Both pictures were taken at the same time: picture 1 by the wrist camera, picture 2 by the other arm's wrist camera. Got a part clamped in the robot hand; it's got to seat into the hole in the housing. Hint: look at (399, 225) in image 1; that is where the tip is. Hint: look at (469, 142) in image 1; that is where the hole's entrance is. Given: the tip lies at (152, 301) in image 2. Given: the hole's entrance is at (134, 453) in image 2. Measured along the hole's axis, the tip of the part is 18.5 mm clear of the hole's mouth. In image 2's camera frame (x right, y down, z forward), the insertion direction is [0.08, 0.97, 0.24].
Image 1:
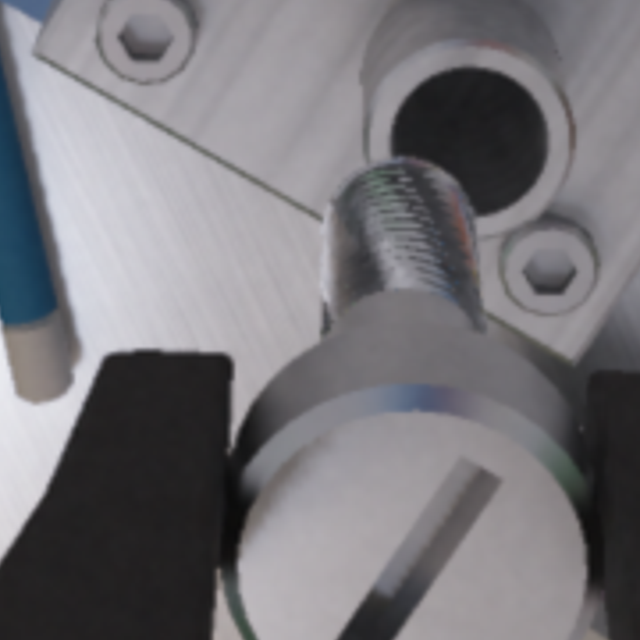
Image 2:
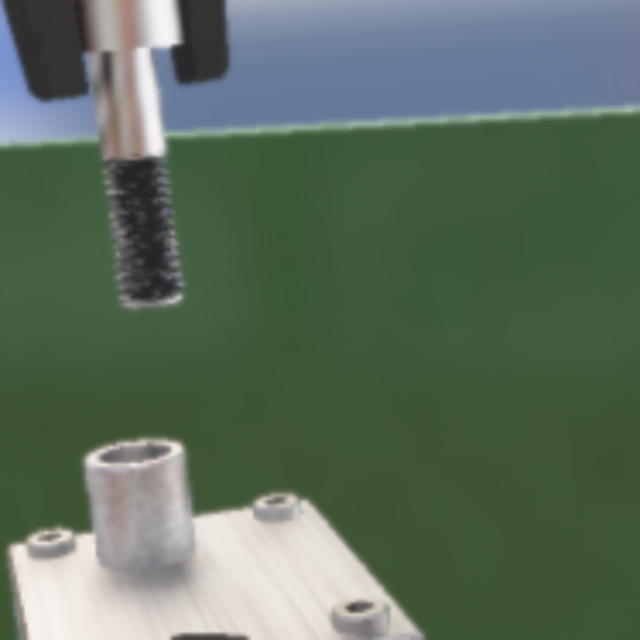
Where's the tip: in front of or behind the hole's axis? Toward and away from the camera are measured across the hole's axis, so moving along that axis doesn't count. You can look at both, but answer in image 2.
behind

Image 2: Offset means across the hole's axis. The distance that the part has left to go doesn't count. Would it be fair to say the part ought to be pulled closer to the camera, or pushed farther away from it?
pulled

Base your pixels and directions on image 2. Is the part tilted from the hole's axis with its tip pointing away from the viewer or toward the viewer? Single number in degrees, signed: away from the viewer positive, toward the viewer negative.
-1.1

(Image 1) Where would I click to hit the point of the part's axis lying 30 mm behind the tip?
(408, 486)

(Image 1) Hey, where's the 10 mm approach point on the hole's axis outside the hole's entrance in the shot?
(476, 199)

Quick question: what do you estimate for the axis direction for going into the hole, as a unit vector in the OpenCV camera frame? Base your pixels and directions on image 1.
[0.03, -0.25, 0.97]

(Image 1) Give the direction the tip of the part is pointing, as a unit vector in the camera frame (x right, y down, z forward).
[0.03, -0.27, 0.96]

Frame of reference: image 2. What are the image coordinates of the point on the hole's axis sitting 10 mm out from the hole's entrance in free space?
(125, 375)

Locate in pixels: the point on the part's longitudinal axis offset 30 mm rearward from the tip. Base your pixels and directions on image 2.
(120, 53)

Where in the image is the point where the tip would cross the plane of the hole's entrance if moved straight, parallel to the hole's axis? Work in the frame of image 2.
(170, 446)

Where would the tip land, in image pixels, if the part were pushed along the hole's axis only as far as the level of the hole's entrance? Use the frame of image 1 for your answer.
(394, 117)
